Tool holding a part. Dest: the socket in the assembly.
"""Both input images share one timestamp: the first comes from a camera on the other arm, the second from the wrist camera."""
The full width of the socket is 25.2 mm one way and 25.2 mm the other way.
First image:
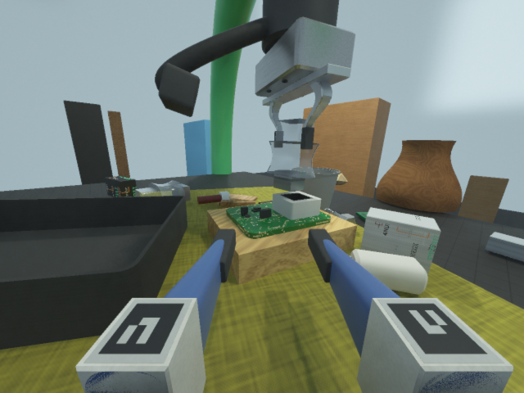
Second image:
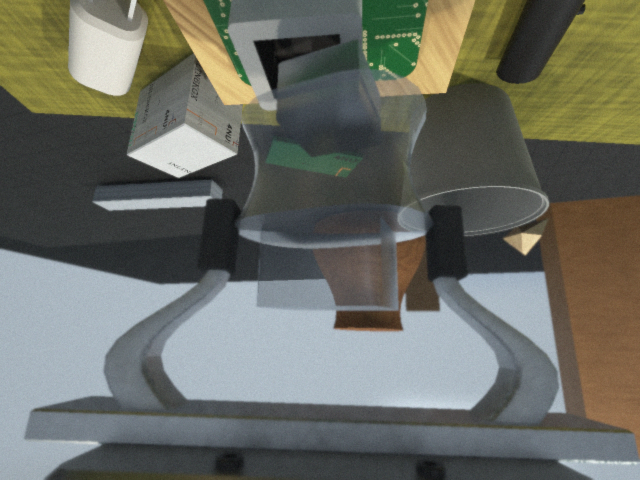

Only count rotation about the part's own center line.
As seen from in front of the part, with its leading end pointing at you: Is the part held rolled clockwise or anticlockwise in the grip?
Clockwise
